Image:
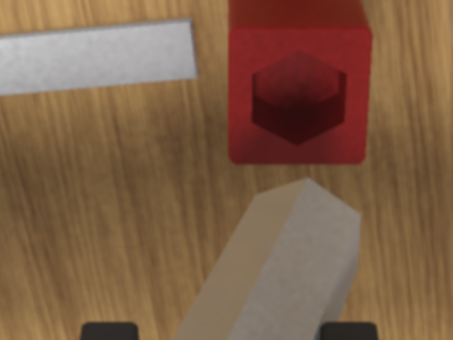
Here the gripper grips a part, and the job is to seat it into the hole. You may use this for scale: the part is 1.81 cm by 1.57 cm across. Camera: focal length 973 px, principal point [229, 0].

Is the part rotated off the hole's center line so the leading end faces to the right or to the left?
right
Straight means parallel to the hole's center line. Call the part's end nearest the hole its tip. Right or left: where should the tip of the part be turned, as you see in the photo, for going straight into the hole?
left
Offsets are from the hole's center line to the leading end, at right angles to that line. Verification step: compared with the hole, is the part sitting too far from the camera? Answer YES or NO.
NO
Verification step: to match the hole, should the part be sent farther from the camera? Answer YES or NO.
YES
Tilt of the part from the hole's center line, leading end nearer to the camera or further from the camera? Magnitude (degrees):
further, 3°
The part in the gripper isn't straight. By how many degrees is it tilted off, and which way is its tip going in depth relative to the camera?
3°, tip away from the camera
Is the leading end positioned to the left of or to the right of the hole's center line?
left
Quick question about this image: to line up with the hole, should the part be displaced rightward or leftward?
It should be displaced rightward.
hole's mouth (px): [298, 98]
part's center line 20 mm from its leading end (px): [269, 311]
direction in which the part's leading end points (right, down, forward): [0.32, -0.34, 0.88]
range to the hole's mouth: 18.8 cm
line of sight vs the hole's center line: 28°
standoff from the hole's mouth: 45.6 mm
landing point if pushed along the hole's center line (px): [290, 86]
